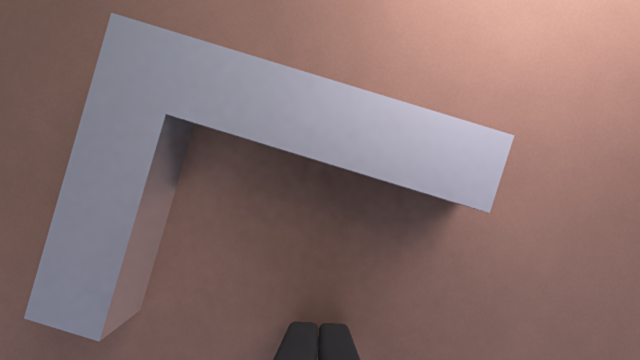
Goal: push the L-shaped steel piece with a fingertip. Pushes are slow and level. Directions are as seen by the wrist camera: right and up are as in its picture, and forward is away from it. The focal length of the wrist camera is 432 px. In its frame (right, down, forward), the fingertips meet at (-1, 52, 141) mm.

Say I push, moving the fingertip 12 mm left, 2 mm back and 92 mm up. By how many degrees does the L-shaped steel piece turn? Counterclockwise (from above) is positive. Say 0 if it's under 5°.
28
